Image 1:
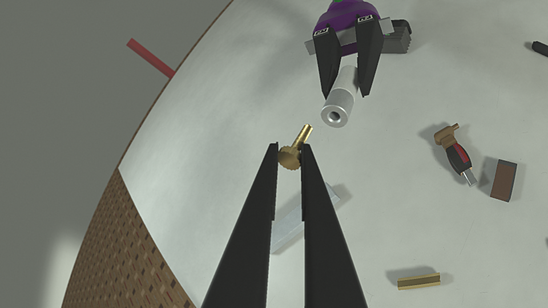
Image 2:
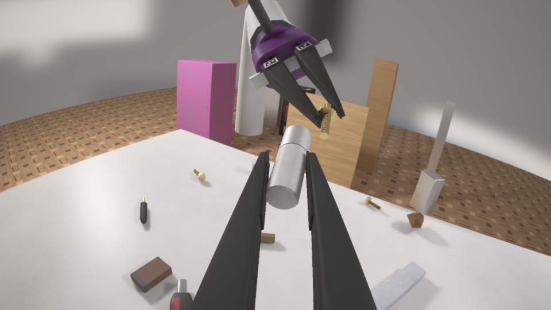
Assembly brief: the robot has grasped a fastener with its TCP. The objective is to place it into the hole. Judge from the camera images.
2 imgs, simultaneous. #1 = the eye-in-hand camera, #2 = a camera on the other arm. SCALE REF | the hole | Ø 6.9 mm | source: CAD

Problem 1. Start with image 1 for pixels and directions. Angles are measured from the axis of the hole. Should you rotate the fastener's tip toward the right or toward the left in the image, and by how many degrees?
Toward the left, 3°
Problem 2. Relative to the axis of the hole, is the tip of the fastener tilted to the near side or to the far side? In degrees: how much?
1° to the far side
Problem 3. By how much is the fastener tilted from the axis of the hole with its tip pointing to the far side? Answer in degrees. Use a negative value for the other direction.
1
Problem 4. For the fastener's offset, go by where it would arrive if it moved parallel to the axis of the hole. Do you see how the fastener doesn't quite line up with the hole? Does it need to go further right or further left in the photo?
It needs to go further right.
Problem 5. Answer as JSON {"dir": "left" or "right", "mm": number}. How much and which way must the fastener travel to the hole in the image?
{"dir": "right", "mm": 11.6}
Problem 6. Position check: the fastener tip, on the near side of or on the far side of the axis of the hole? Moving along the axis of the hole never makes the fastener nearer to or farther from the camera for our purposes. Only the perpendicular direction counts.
far side
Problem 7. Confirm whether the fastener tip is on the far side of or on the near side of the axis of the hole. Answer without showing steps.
far side
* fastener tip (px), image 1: [308, 127]
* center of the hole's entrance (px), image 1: [334, 117]
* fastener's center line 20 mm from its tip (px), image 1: [295, 148]
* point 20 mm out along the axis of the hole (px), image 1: [325, 139]
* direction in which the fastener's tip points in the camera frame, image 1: [0.45, -0.67, 0.59]
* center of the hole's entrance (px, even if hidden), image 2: [297, 136]
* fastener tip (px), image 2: [323, 136]
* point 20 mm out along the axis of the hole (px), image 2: [302, 119]
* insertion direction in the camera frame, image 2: [-0.22, 0.62, -0.75]
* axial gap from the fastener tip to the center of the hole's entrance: 5.5 mm
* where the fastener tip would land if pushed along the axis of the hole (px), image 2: [323, 141]
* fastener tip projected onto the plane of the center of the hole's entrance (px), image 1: [311, 122]
